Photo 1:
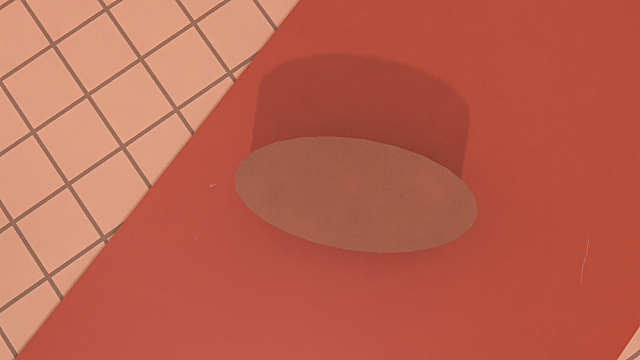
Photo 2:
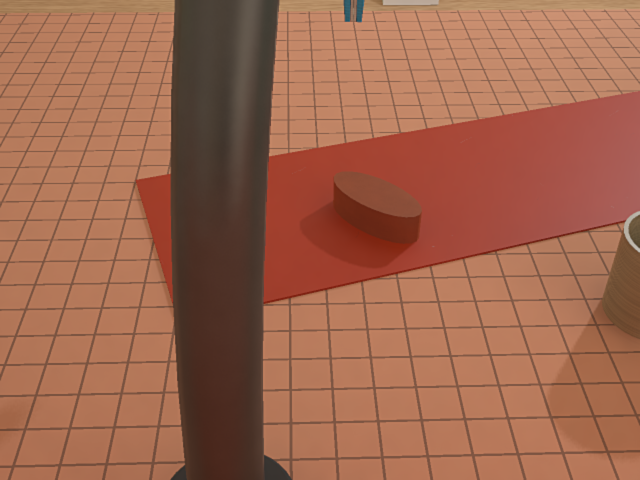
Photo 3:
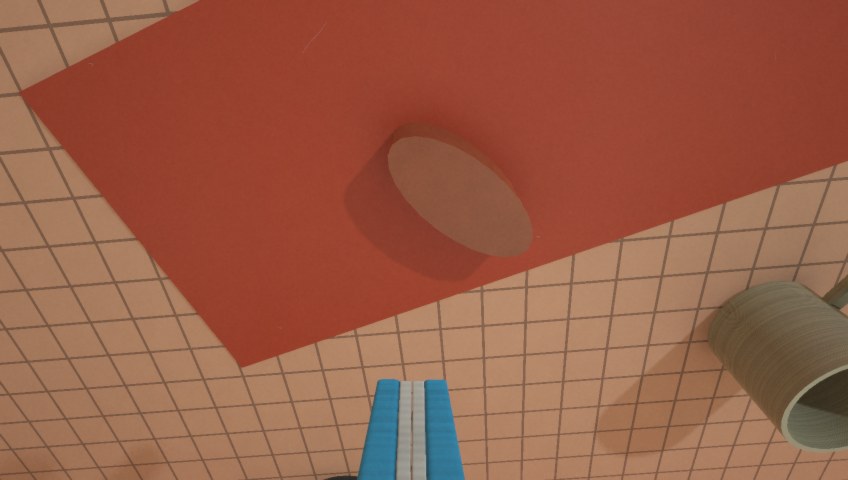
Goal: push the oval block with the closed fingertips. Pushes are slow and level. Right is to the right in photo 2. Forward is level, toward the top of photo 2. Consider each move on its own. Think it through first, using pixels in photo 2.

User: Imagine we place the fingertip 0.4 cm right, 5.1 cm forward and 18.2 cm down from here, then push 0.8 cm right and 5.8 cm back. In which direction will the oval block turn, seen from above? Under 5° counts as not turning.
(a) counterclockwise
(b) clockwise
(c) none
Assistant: Center of mass: [375, 206]
Path: [349, 164] to [359, 196]
Looking along the push, its line passes 1.3 cm right of the center of mass.
Pushing on the right turns it counterclockwise.
Answer: a

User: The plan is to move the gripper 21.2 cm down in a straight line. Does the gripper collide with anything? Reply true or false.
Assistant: Path of the gripper's tip: [353, 17] to [346, 216]
Height above the table: 19.8 cm to -1.4 cm
After 16.8 cm, a finger hits the oval block at [347, 175].
Answer: true

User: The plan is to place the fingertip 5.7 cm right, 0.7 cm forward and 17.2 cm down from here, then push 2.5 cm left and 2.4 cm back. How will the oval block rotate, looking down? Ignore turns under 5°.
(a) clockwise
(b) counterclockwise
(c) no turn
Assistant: Center of mass: [375, 206]
Path: [404, 181] to [381, 194]
The line of the push goes through the center of mass.
That leaves almost no lever to turn it.
Answer: c

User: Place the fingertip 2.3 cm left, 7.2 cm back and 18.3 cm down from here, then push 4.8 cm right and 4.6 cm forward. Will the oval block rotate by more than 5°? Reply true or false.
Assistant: Center of mass: [375, 206]
Path: [324, 236] to [373, 208]
The line of the push goes through the center of mass.
That leaves almost no lever to turn it.
Answer: false

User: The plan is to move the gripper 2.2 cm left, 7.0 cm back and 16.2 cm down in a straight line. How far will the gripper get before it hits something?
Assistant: Path of the gripper's tip: [353, 17] to [326, 217]
Height above the table: 19.8 cm to 3.6 cm
Nothing is in the way.
Answer: All the way
